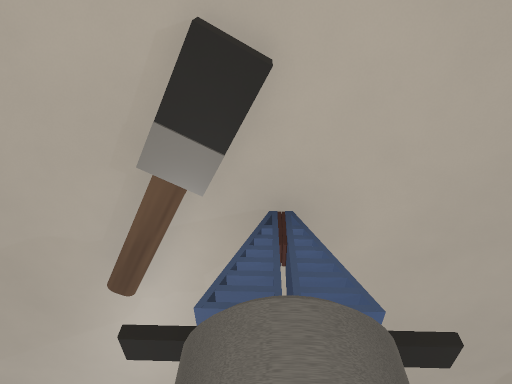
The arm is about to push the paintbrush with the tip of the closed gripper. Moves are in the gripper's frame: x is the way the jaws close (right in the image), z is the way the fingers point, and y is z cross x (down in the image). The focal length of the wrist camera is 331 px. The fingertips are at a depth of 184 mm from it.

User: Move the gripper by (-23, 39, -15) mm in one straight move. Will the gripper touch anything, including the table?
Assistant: No

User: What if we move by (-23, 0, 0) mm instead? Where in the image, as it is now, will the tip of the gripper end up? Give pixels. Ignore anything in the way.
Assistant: (240, 220)

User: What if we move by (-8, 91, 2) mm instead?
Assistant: (265, 318)
